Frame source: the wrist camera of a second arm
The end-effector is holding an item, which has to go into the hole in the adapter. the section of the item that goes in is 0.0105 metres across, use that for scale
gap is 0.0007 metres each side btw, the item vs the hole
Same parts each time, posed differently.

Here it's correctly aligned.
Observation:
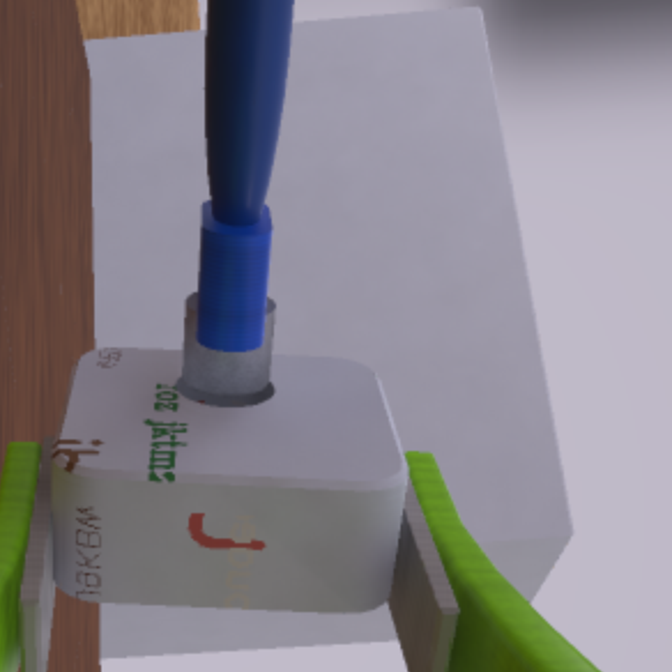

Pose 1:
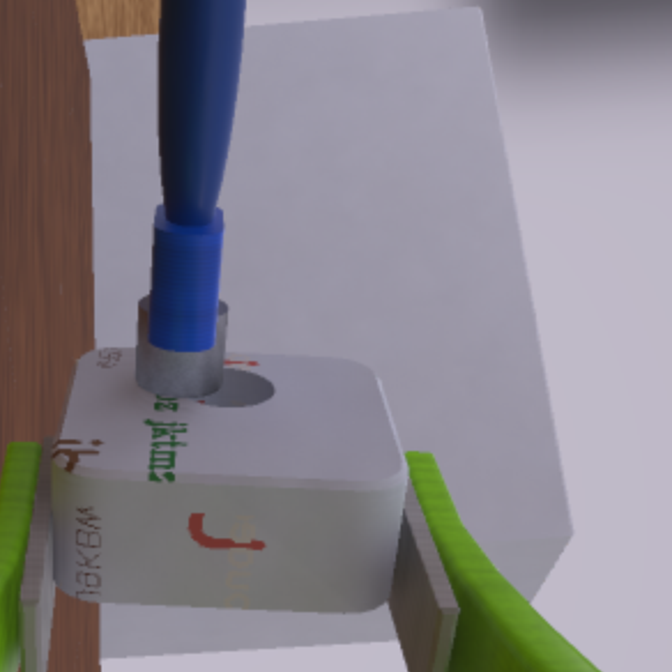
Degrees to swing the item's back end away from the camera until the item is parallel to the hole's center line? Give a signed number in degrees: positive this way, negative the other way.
-2
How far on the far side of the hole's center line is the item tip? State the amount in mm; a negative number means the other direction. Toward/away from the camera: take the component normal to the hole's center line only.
-0.3
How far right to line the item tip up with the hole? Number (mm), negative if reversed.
5.6
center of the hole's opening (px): (225, 387)

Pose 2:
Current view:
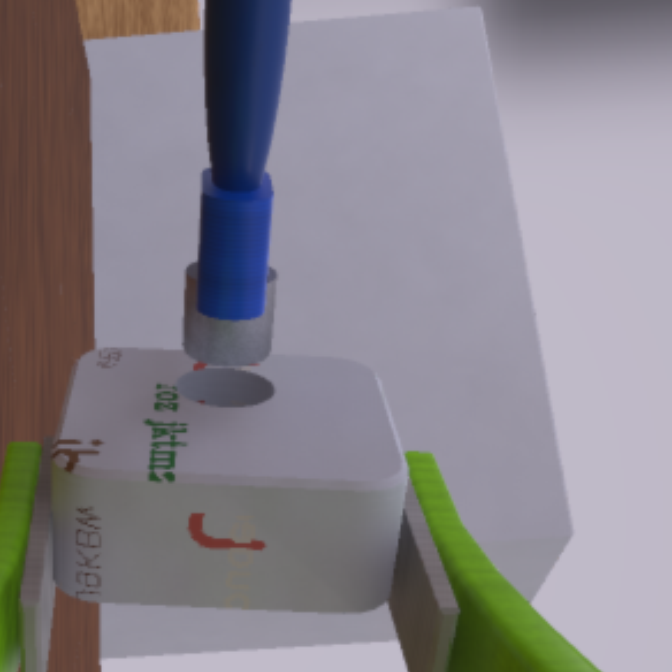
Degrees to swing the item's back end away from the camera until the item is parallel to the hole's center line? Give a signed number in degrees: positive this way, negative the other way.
0
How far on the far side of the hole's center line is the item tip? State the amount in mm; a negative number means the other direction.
0.0
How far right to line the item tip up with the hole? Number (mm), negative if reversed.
0.1
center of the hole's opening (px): (225, 387)

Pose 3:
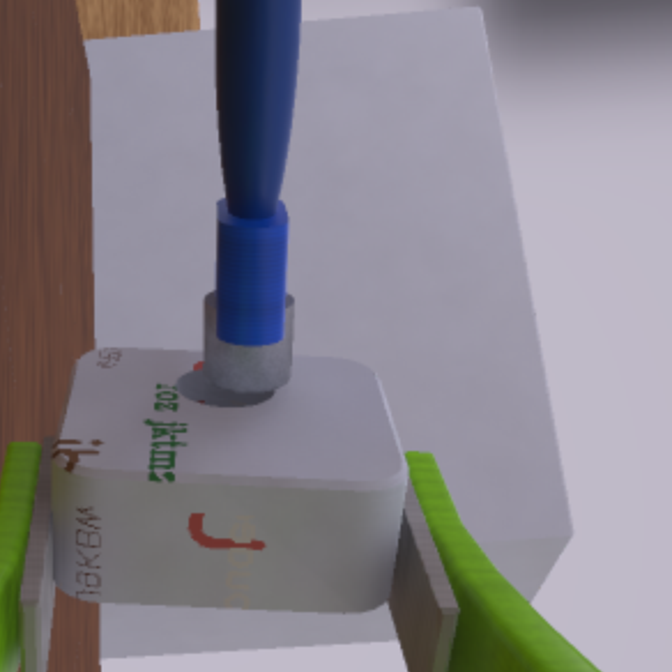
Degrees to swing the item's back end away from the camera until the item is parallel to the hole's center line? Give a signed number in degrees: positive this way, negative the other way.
-2
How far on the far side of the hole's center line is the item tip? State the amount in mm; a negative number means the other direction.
-0.3
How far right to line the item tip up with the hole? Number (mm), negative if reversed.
-2.5
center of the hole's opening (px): (225, 387)

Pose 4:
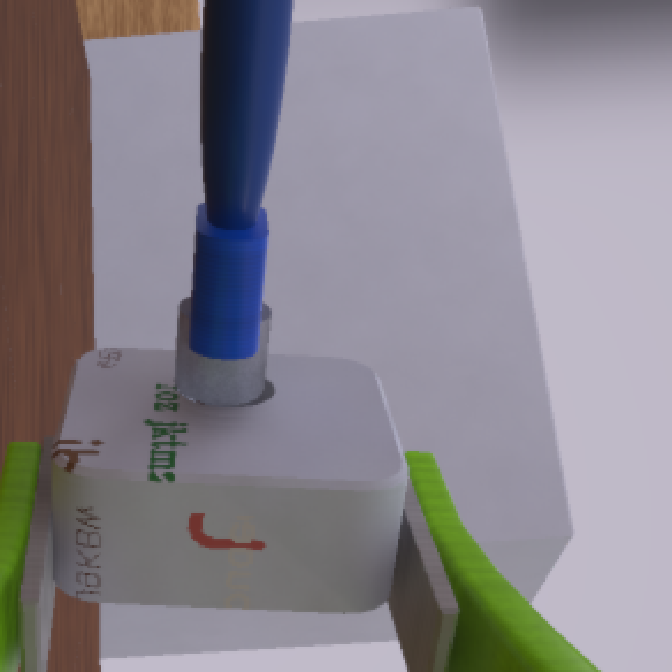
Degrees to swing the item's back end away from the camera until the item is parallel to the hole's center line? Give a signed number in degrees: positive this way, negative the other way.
0
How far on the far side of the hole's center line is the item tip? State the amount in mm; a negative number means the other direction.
-4.4
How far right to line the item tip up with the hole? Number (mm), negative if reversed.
0.7
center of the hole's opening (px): (225, 387)

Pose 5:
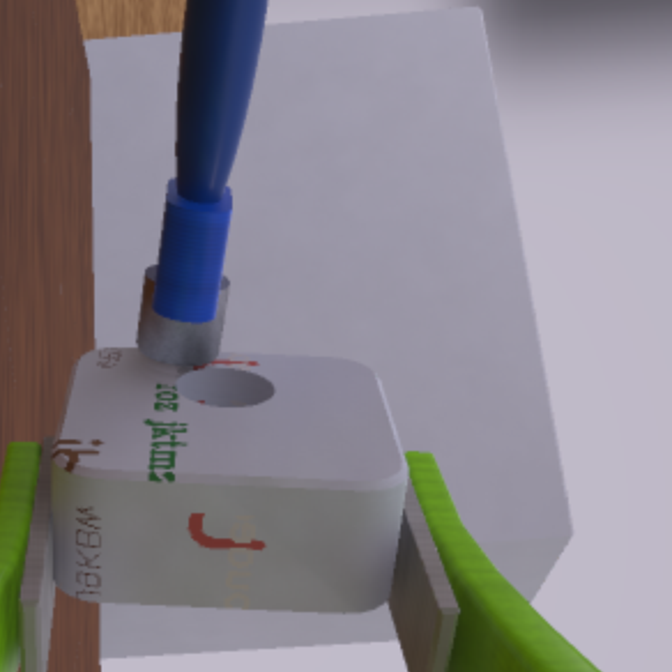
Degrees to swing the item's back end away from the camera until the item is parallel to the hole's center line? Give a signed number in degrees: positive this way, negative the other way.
-1
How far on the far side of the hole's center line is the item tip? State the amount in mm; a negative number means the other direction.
8.2
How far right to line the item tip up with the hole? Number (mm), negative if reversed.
6.1
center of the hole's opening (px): (225, 387)

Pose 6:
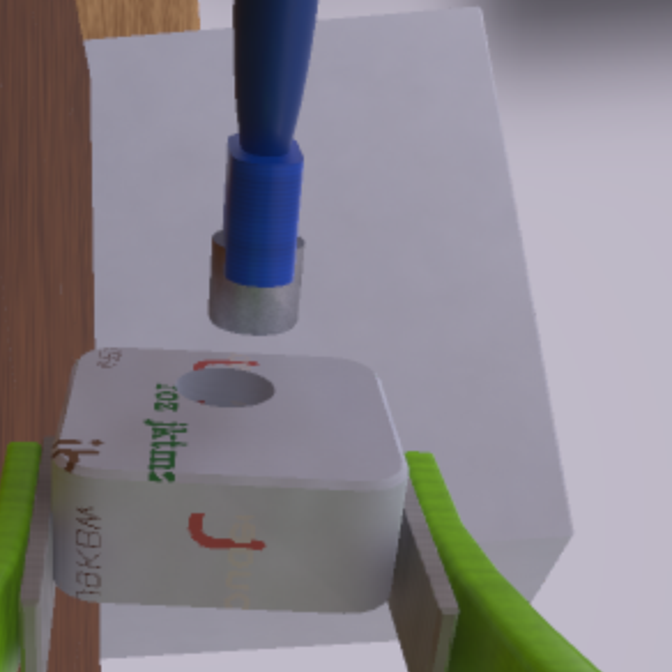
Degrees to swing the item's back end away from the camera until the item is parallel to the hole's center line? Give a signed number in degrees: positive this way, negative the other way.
0
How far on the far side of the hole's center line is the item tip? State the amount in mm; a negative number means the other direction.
0.5
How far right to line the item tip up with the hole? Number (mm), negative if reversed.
-2.7
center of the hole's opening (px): (225, 387)

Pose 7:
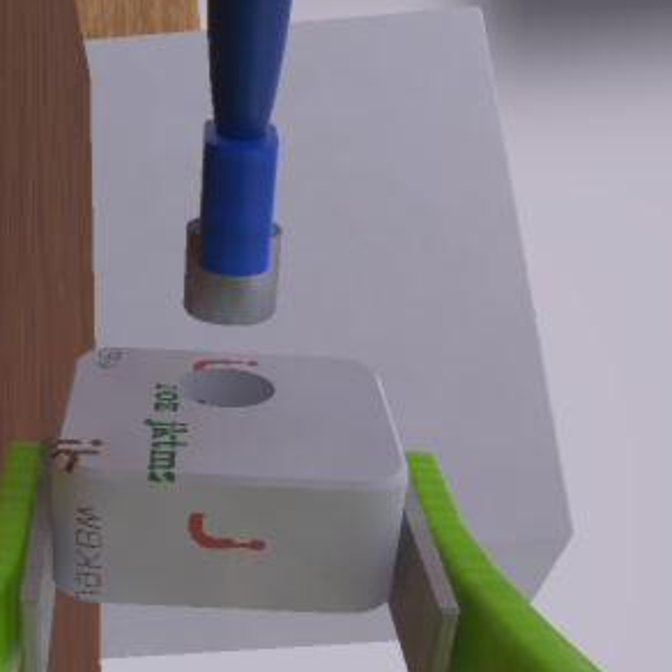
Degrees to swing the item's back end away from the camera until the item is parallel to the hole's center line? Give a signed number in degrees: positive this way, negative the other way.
0
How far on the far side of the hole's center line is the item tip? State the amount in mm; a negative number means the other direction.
-2.7
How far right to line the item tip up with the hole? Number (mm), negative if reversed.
0.1
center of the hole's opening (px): (225, 387)
